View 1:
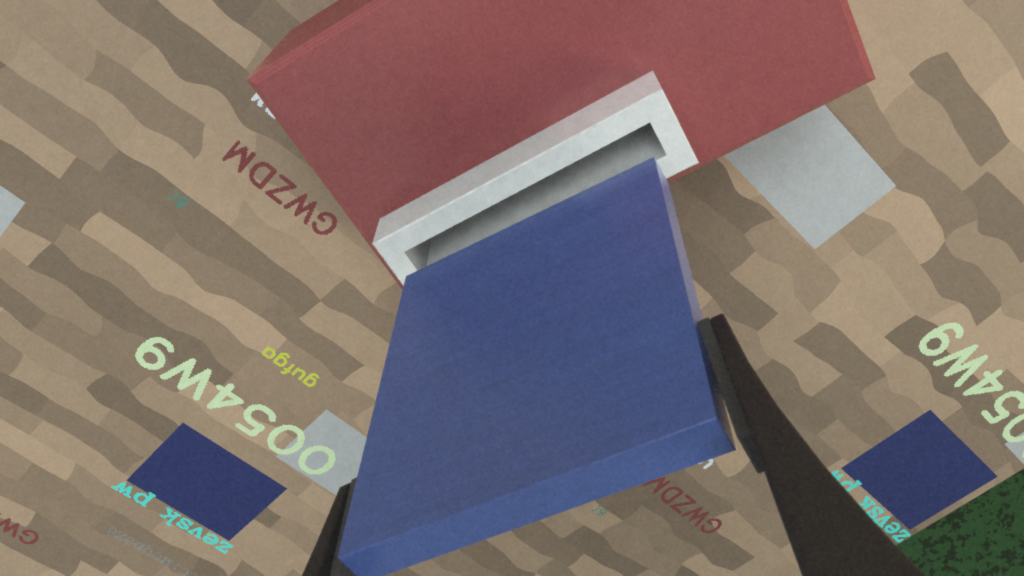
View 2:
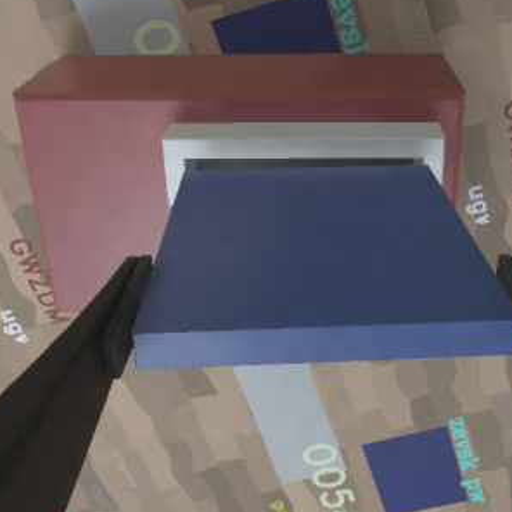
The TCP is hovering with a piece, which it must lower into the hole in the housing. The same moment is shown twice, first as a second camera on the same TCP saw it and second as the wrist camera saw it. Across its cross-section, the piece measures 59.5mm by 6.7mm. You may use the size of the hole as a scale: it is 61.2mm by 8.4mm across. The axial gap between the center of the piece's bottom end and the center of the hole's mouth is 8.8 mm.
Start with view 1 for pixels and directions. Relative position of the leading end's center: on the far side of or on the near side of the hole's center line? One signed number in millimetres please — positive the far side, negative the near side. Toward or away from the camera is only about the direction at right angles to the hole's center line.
1.9

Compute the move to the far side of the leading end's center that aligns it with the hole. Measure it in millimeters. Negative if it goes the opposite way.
-1.9

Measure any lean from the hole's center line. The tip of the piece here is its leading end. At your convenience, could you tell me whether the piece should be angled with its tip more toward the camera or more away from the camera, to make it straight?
Away

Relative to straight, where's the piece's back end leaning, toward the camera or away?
It's leaning away from the camera.
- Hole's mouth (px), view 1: (531, 204)
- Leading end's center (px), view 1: (531, 230)
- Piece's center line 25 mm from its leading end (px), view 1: (529, 298)
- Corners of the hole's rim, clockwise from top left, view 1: (404, 251), (650, 122), (666, 155), (424, 279)
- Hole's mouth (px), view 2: (303, 173)
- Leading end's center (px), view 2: (307, 180)
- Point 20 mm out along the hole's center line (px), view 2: (301, 204)
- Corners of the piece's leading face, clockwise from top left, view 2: (184, 170), (427, 164), (426, 189), (186, 196)
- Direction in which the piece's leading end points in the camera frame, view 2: [-0.06, -0.42, 0.91]
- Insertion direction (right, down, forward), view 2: [0.01, -0.46, 0.89]
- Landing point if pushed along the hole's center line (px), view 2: (307, 167)
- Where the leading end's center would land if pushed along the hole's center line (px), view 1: (530, 213)

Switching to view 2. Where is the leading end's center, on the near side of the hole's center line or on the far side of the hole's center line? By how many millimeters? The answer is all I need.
1.7 mm to the near side
